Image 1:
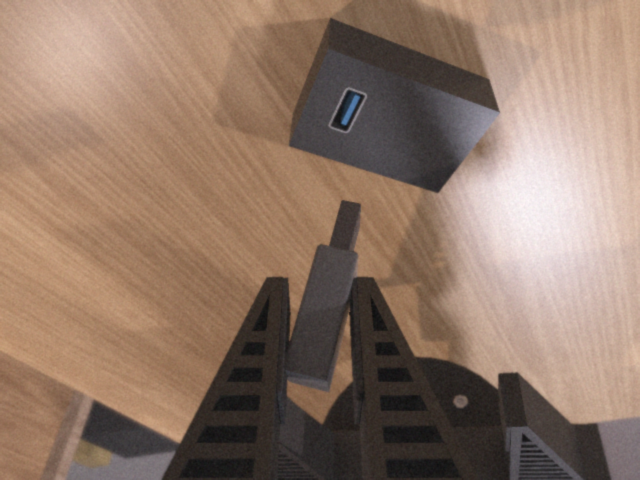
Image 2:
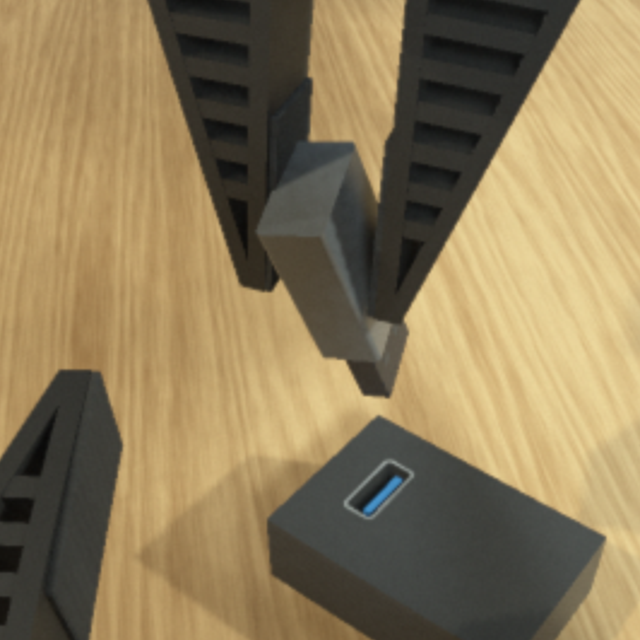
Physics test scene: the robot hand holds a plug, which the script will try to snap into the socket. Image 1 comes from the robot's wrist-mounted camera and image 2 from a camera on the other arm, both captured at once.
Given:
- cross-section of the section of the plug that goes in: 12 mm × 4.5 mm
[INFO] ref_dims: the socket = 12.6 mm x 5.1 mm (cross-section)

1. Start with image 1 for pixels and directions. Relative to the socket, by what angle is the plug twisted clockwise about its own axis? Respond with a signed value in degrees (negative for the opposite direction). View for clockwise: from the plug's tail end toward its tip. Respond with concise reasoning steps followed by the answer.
Across its tip, its midline runs from (341, 211) to (360, 215)
Matched to the socket, that would run from (342, 210) to (360, 217)
So it's rolled about 20° anticlockwise
Answer: -20
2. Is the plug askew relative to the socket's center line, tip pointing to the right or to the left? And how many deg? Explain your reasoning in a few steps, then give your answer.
Tip at (351, 213)
30 mm back along its center line: (317, 339)
If it were straight, that would be at (350, 327)
The difference has a component of 33.4 px to the left
At about 5.03 px/mm, that's 33.4 / 5.03 = 6.6 mm
Its tail end leans asin(6.6 / 30) = 13° that way, so its tip points to the right
Answer: right, 13 degrees
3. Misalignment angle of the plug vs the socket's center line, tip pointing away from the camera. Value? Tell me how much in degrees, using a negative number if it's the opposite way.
-16
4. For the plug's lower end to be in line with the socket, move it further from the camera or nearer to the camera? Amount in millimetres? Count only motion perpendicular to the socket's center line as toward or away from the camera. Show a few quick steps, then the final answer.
Image 1: tip at (351, 213), socket at (347, 111)
Image 2: tip at (386, 363), socket at (379, 489)
Let g be the gap along the axis, d the offset away from image 1's camera, and s the offset to the right in image 1
s ≈ 1.2 mm
In image 1 it looks 22.8 mm out along the axis: 0.57 g + 0.82 d - 0.01 s = 22.8
In image 2 it looks 18.6 mm out along the axis: 0.65 g - 0.74 d - 0.16 s = 18.6
Solving: g = 33.8 mm, d = 4.3 mm
Answer: nearer, 4.3 mm
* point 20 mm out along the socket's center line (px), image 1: (346, 160)
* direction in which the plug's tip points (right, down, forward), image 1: [0.25, -0.88, 0.39]
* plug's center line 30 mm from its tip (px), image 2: (327, 233)
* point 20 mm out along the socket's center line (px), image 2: (382, 407)
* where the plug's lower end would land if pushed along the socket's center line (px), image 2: (380, 508)
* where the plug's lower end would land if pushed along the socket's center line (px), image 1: (351, 124)
